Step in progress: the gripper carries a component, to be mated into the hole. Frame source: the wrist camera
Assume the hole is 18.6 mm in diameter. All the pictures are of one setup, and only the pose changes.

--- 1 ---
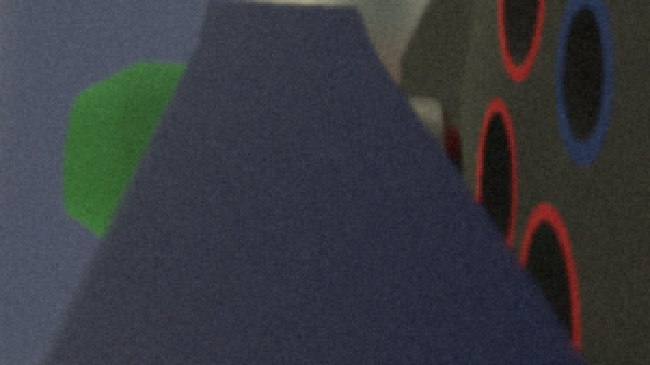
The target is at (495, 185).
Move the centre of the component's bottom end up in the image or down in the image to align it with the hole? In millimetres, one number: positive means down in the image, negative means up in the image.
1

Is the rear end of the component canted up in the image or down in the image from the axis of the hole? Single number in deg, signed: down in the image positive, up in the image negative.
0

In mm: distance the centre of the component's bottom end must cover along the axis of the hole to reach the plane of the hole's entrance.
5 mm

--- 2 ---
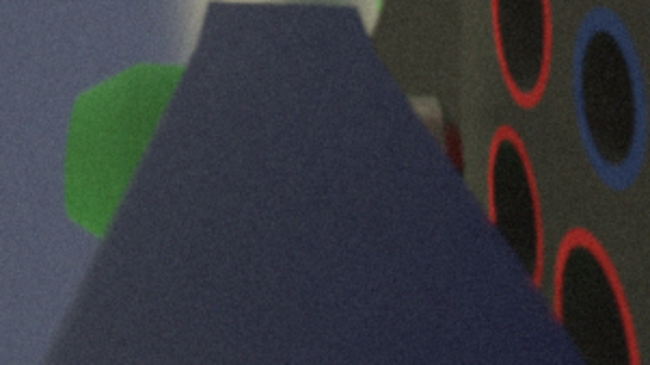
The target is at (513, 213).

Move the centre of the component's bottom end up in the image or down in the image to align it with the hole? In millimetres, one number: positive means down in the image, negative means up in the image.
6

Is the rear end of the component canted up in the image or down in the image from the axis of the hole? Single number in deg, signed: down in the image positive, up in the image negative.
-6

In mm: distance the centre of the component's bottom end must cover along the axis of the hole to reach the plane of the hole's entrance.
7 mm

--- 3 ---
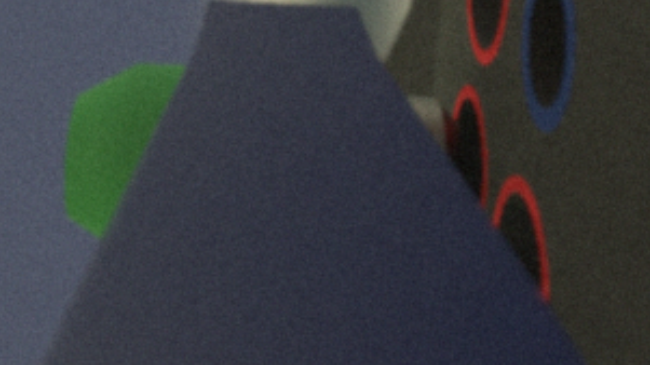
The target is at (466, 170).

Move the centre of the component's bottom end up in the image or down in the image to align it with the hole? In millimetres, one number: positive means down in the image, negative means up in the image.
0

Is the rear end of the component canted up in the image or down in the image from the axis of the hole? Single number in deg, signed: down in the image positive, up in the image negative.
0

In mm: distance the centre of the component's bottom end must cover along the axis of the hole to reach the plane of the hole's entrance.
2 mm

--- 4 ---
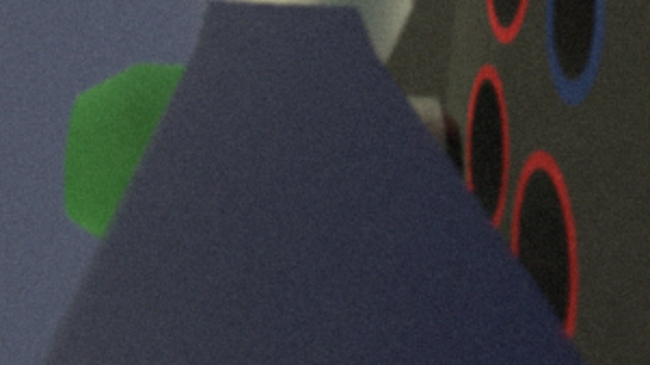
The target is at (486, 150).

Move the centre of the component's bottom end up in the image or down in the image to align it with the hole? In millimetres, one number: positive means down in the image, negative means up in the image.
-3

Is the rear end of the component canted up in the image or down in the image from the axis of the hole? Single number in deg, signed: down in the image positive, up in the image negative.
0

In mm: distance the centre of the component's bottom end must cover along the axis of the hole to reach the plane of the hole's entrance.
4 mm

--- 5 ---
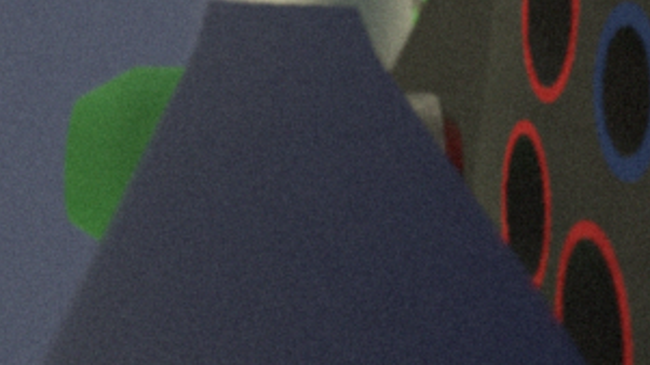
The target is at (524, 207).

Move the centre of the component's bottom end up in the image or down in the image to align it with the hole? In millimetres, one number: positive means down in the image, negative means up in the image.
5

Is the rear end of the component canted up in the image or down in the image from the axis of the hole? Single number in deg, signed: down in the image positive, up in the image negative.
1

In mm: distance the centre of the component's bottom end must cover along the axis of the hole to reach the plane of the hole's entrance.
9 mm

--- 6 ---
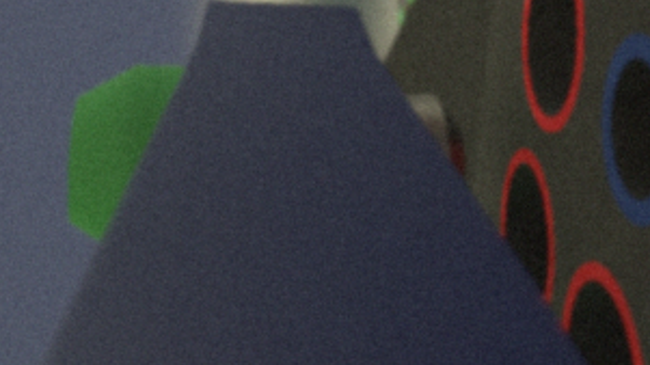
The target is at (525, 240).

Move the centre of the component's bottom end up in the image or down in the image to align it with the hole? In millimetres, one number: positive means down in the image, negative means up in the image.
9

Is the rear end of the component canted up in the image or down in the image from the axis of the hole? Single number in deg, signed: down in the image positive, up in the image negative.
1

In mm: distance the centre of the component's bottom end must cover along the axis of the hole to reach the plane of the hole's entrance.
7 mm

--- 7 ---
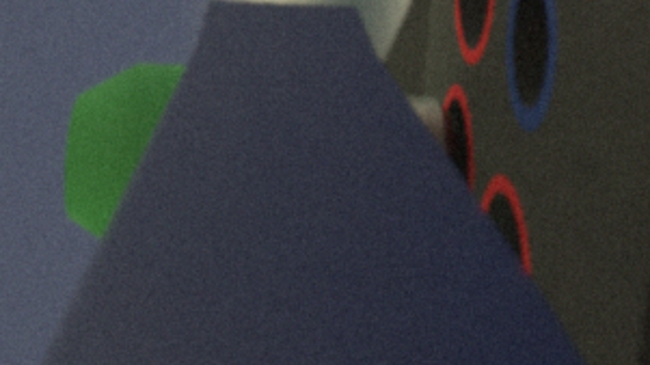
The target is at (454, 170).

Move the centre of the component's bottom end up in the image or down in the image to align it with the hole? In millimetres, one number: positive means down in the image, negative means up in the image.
0

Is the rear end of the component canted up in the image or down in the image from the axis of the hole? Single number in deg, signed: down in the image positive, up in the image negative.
0

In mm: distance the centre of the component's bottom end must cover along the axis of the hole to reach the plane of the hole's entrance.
0 mm

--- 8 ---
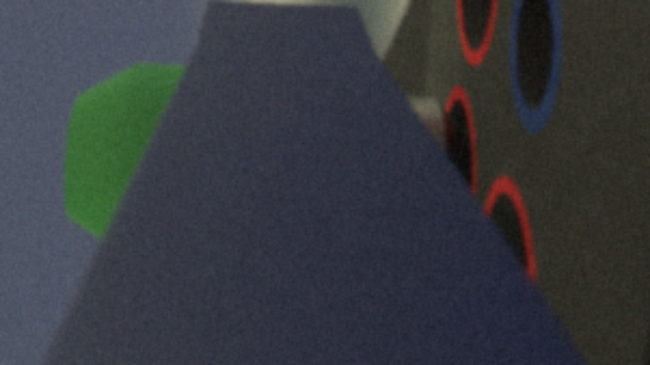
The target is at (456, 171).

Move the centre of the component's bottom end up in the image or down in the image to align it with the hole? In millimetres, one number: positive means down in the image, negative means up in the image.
0

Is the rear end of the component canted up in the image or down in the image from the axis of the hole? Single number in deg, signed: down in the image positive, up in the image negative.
0

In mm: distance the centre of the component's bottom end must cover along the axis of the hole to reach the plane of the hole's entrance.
1 mm
